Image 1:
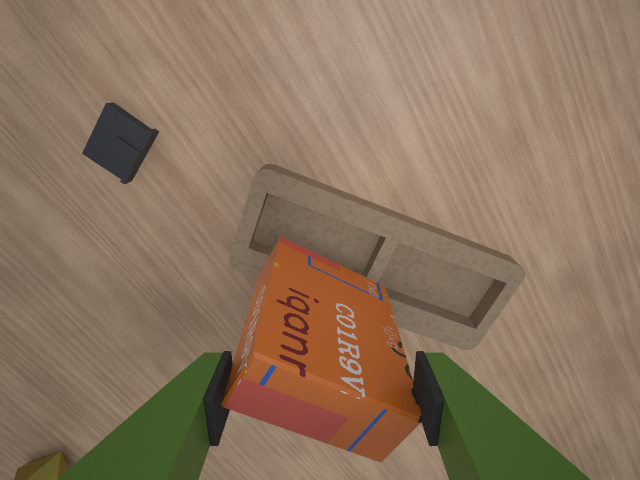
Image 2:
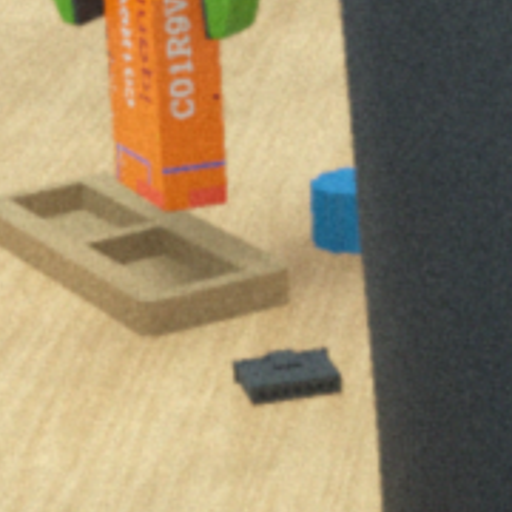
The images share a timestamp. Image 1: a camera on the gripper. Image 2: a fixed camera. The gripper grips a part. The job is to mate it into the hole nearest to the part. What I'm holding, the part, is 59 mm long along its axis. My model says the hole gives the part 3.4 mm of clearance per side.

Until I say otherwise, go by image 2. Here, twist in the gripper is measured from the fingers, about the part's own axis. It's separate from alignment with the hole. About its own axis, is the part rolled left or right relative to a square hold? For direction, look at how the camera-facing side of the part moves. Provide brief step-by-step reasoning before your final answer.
Across its leading end, its midline runs from (142, 197) to (199, 188)
Square in the fingers, that would run from (150, 199) to (190, 186)
So it's rolled about 29° left
=> left
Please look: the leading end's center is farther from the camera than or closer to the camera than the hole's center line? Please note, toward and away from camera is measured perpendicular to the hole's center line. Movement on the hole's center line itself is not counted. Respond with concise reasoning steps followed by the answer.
Image 2: leading end at (170, 193), hole at (162, 256)
Image 1: leading end at (322, 280), hole at (316, 242)
Let g be the gap along the axis, d the offset away from image 2's camera, and s the offset to the right in image 2
s ≈ 3.8 mm
In image 2 it looks 17.9 mm out along the axis: 0.95 g + 0.32 d = 17.9
In image 1 it looks 3.9 mm across the axis (right is positive): 0.76 d - 0.65 s = 3.9
Solving: g = 16.0 mm, d = 8.4 mm
=> farther
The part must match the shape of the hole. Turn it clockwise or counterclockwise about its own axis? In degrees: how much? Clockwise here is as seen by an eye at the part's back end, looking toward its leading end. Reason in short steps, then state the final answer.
Across its leading end, its midline runs from (142, 197) to (199, 188)
Matched to the hole, that would run from (143, 197) to (197, 188)
So it's rolled about 8° clockwise
=> counterclockwise, 8°
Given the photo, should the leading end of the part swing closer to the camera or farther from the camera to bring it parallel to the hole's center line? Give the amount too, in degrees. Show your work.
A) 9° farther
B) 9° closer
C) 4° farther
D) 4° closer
If it were straight, the part would be seen about 73° from end-on
It's seen about 77° from end-on
Its back end leans 77 - 73 = 4° farther from the camera, so its leading end points closer to the camera
=> C
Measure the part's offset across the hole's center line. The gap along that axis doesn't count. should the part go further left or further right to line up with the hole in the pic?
further left
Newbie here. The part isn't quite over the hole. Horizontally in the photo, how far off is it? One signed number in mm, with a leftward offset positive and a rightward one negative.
-3.8 mm
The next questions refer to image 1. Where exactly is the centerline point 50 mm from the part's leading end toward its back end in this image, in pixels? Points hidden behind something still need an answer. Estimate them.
(323, 384)
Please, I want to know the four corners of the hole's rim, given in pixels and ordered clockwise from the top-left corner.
(266, 192), (386, 237), (361, 288), (248, 248)
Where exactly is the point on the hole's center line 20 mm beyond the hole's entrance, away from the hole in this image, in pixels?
(314, 264)
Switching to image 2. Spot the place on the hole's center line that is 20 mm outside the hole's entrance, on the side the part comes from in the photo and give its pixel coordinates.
(157, 189)
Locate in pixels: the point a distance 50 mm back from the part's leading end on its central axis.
(159, 15)
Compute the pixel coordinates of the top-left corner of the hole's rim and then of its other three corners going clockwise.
(84, 243), (162, 225), (244, 270), (163, 290)
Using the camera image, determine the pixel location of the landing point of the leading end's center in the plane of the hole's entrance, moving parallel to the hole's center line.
(174, 246)
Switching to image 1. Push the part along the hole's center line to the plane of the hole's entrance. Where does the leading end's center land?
(323, 261)
